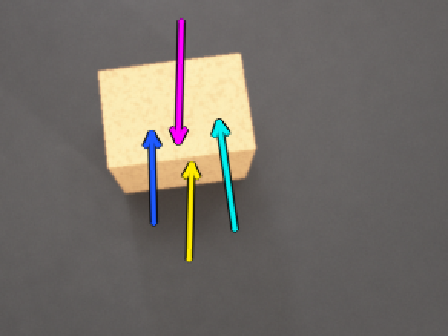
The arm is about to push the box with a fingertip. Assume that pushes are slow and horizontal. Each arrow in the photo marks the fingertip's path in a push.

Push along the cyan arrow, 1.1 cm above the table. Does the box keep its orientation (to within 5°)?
No
